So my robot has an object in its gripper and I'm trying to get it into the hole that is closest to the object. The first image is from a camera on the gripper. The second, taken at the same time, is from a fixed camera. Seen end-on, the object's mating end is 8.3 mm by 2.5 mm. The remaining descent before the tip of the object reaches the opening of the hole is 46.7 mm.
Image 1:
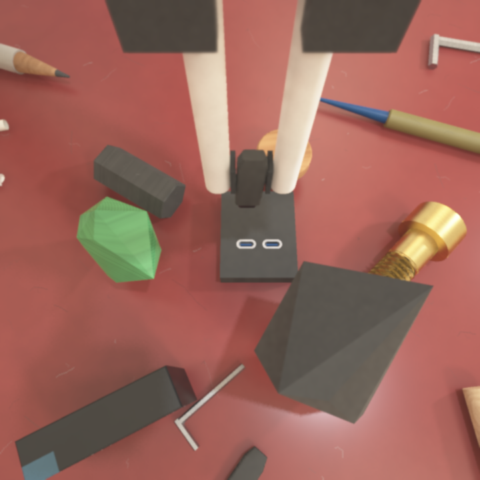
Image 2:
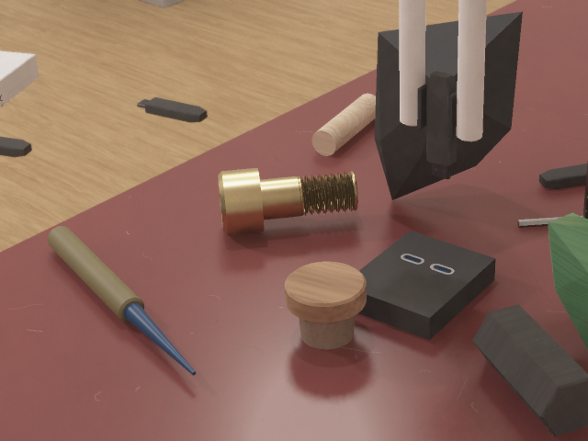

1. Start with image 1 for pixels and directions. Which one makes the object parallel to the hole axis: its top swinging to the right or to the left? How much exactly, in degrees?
Left, 2°
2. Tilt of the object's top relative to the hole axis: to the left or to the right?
Right
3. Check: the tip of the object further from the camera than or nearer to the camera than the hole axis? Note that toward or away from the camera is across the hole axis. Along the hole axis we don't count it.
Further
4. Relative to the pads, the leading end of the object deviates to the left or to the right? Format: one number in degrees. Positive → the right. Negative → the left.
-2
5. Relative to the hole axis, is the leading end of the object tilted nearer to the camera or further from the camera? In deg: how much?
Further, 2°
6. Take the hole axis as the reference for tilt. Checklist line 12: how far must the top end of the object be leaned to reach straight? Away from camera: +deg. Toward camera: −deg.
2°
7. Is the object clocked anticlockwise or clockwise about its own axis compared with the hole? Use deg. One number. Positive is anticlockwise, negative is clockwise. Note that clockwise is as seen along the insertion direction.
0
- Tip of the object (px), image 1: (246, 205)
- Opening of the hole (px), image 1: (246, 244)
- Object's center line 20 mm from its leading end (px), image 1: (249, 186)
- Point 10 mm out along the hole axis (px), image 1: (246, 238)
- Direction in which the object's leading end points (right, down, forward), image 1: [-0.04, 0.32, 0.95]
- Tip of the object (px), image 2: (441, 176)
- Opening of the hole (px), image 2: (442, 269)
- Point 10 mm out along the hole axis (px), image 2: (442, 249)
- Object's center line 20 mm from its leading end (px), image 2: (441, 132)
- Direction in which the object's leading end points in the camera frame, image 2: [0.06, 0.89, 0.46]
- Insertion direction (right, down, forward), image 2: [0.05, 0.86, 0.50]
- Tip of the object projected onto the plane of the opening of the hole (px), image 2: (439, 271)
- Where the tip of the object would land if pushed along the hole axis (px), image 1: (245, 240)
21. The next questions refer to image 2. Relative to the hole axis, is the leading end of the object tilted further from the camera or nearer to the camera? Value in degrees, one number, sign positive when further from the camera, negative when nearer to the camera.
-3
